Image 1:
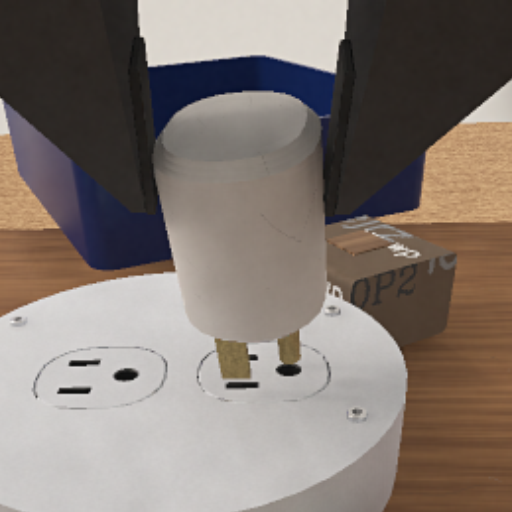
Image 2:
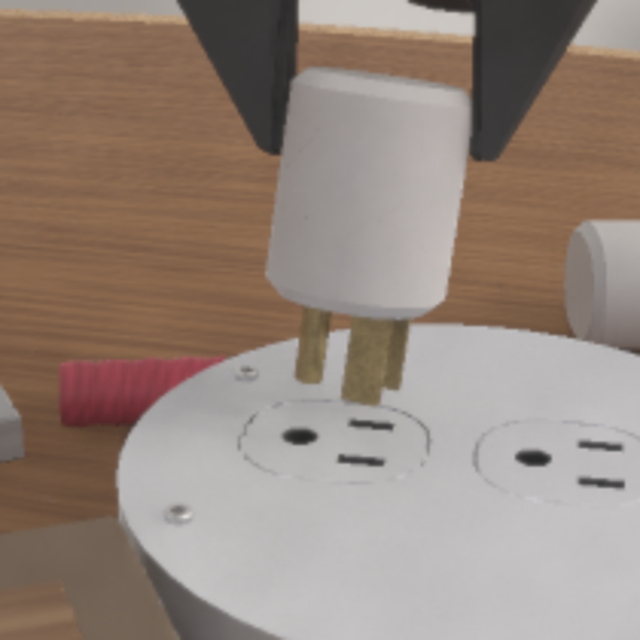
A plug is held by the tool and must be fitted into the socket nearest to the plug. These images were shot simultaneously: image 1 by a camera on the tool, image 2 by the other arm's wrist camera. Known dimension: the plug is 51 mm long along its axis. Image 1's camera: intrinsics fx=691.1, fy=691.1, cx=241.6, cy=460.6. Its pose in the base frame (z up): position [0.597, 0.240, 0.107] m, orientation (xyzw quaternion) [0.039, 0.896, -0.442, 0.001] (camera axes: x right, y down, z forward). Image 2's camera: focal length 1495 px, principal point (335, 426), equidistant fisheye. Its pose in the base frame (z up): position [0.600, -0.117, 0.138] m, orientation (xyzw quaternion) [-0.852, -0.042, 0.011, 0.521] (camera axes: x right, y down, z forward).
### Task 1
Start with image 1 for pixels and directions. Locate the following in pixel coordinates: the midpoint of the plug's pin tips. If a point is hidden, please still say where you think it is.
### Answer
(264, 358)
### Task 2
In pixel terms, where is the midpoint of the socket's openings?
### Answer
(263, 370)
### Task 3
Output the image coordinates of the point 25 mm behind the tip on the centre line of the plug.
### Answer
(251, 261)
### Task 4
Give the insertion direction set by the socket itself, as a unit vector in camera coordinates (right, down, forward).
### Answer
[0.04, 0.79, 0.61]
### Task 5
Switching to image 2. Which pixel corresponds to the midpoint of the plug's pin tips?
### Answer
(341, 388)
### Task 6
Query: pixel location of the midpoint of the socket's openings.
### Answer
(335, 439)
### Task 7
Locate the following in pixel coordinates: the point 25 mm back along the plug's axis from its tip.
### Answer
(362, 240)
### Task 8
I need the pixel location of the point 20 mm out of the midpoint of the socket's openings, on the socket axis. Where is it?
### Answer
(338, 327)
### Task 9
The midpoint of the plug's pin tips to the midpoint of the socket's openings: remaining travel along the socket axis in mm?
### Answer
6.4 mm
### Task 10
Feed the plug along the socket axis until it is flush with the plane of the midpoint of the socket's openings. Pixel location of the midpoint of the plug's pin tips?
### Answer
(340, 423)
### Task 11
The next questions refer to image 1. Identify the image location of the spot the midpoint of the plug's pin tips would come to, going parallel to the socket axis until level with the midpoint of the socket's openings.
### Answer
(264, 383)
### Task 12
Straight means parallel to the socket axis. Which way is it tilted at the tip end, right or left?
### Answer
right
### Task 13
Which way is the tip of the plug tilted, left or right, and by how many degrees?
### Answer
Right, 5 degrees
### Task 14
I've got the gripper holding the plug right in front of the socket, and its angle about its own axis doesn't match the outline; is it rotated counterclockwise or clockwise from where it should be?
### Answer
It's rotated 10° clockwise from where it should be.
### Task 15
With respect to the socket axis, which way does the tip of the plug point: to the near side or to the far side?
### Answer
far side
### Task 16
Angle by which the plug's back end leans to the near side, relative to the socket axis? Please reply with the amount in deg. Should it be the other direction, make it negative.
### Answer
12
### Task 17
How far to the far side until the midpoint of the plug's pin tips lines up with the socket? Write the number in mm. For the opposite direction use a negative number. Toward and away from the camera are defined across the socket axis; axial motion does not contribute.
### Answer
5.8
